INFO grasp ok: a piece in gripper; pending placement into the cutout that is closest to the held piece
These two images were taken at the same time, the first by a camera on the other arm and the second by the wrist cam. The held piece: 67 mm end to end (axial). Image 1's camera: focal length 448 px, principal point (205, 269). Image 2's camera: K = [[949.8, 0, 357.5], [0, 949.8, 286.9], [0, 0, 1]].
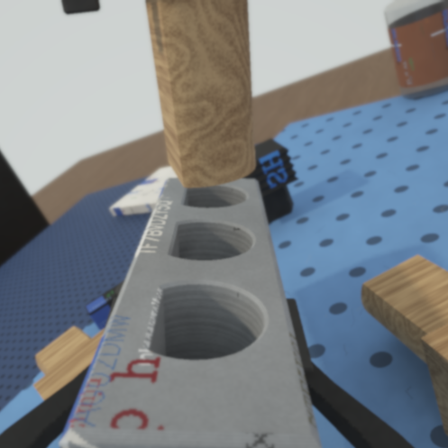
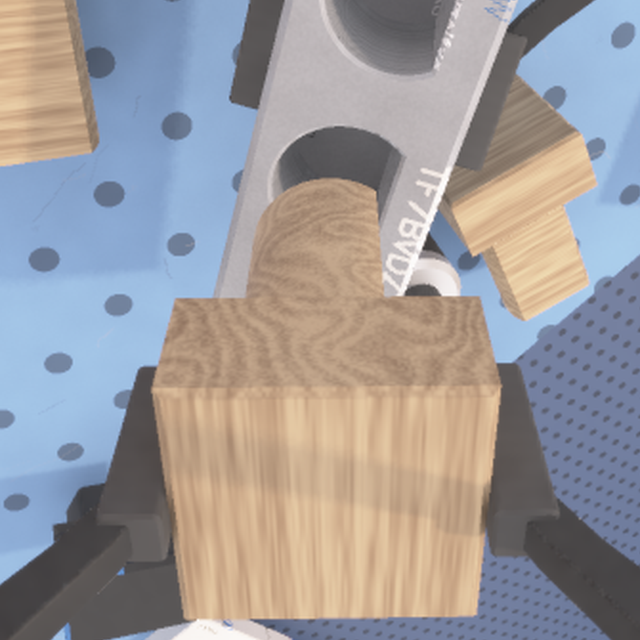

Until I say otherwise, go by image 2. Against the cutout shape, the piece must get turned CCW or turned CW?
CW
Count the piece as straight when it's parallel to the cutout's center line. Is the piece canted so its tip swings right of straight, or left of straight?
Left
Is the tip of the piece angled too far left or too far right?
Too far left
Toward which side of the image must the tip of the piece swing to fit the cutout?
Right
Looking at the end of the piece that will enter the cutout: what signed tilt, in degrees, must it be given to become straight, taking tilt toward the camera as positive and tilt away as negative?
3°
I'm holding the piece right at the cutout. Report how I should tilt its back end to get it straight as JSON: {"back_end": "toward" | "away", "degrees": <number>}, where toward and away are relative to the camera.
{"back_end": "away", "degrees": 3}
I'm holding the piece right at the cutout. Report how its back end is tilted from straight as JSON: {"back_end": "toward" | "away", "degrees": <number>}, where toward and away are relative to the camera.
{"back_end": "toward", "degrees": 3}
